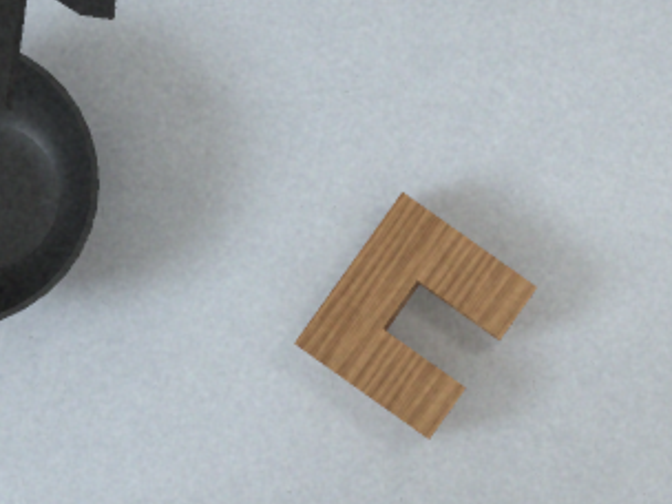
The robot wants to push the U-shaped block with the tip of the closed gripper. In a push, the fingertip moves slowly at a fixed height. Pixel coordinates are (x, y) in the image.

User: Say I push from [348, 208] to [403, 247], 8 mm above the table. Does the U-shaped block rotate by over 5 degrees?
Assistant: Yes.

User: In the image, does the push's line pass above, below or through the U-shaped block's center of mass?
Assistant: Above it

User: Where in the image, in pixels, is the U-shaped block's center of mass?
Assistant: [410, 312]

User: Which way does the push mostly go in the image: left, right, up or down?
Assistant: right
